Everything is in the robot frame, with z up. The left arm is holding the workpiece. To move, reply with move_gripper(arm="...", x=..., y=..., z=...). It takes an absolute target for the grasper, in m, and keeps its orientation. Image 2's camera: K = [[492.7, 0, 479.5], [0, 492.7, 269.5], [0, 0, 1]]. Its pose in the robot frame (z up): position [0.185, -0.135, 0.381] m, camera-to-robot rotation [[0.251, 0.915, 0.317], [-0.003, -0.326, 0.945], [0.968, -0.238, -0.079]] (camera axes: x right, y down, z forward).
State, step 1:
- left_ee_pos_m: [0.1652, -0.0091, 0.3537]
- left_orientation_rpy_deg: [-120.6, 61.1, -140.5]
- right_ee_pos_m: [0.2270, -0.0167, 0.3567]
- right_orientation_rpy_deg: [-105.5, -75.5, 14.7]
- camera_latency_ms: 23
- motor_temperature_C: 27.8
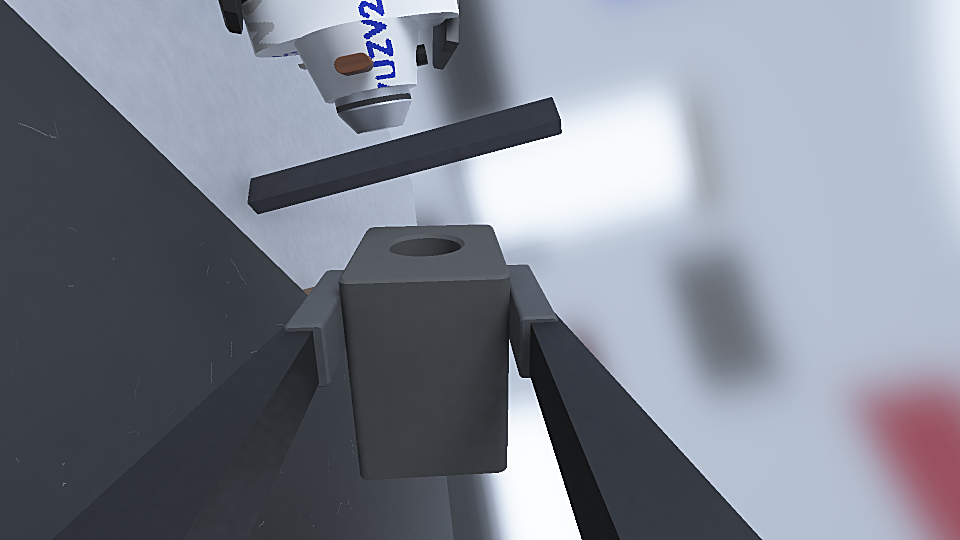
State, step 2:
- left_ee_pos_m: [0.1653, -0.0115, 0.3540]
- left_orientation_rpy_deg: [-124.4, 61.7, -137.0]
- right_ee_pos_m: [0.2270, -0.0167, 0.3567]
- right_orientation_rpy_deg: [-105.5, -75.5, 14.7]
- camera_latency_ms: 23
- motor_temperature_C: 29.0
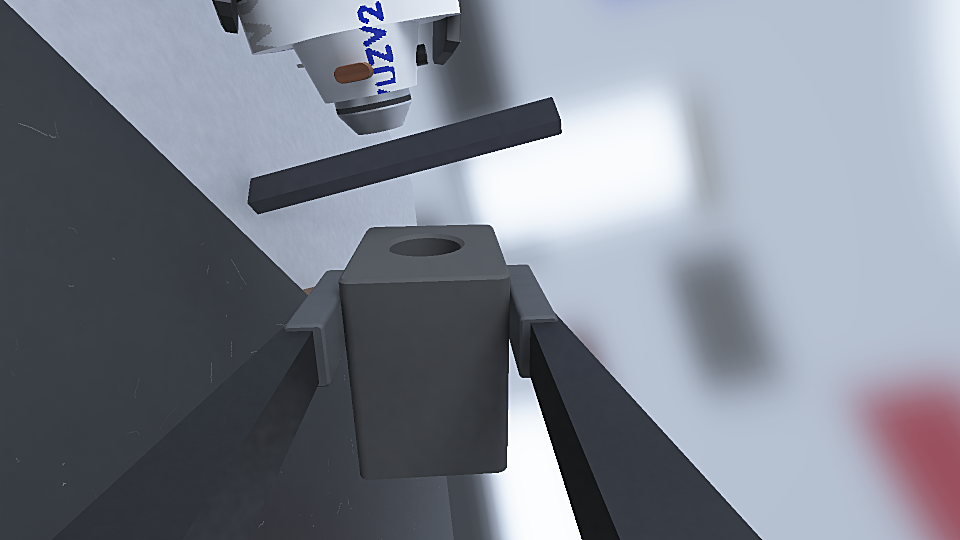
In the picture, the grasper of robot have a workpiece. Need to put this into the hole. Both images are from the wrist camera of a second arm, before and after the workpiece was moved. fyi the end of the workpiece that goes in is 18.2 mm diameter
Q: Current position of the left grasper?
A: [0.1653, -0.0115, 0.3540]
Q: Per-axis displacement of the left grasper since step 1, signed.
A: [0.0001, -0.0024, 0.0003]
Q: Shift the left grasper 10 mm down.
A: move_gripper(arm="left", x=0.1653, y=-0.0115, z=0.3440)
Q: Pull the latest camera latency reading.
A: 23 ms
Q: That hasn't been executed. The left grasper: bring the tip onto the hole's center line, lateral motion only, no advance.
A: move_gripper(arm="left", x=0.1678, y=-0.0156, z=0.3638)
